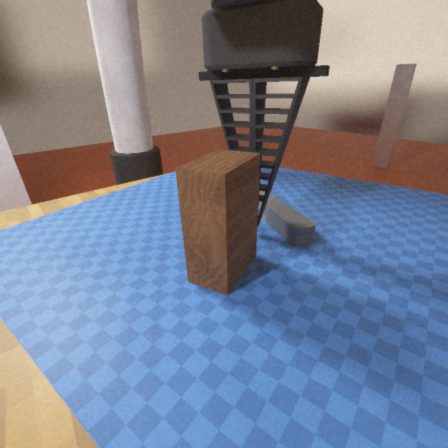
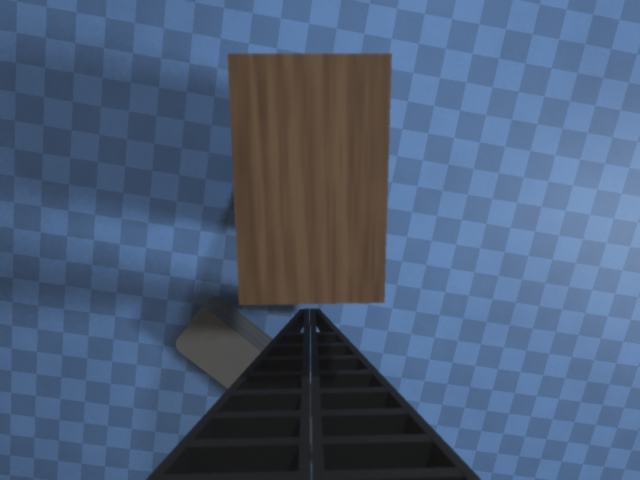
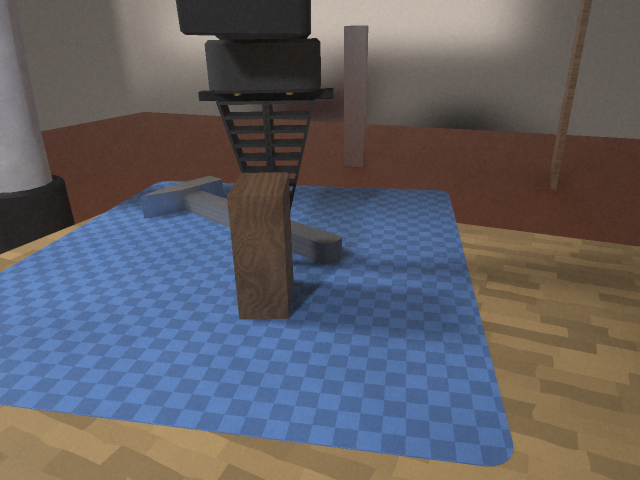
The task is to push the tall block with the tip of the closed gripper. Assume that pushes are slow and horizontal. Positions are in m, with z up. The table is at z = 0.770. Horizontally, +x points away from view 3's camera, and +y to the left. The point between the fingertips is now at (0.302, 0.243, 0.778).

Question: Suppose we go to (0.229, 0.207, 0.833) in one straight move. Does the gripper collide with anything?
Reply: Yes
